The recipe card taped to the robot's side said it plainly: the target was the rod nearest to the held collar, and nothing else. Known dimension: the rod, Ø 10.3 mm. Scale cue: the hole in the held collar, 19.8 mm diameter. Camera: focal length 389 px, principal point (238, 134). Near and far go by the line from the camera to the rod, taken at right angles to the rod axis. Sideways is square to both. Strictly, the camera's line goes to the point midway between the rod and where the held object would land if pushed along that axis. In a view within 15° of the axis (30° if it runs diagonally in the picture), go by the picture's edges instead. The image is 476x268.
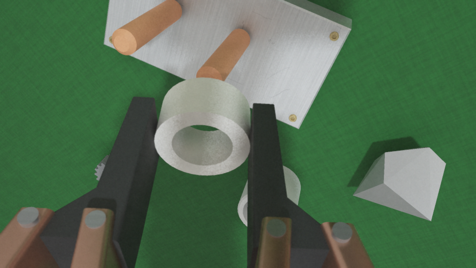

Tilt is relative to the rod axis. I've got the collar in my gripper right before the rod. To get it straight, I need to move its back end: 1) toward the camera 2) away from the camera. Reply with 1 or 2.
1
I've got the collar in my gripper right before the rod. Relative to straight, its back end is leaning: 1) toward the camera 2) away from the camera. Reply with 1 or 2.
2
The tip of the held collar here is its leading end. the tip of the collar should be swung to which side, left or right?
right
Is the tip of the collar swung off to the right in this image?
No.
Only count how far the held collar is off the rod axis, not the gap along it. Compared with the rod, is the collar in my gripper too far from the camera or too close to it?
It's too far from the camera.
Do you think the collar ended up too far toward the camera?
No
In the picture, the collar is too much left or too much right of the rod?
Too much right
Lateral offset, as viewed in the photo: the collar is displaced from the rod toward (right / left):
Right
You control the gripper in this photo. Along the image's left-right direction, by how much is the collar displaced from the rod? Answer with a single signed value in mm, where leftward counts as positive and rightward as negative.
-6 mm
